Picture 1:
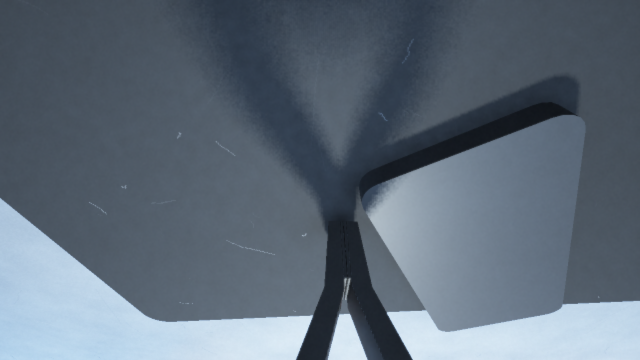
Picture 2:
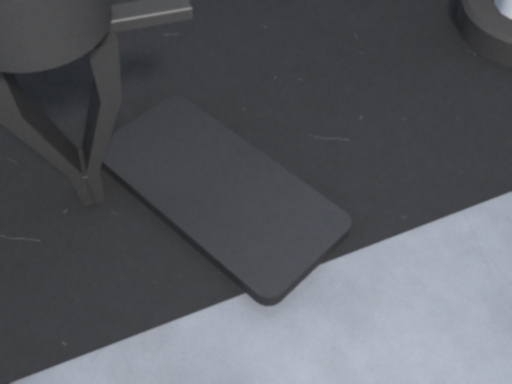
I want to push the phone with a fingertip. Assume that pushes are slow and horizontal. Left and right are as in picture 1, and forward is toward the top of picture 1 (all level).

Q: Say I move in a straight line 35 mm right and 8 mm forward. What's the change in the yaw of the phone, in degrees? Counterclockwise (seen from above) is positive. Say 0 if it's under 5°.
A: -17

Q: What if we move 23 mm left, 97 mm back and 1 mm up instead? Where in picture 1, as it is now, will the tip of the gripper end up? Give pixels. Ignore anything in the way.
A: [298, 329]
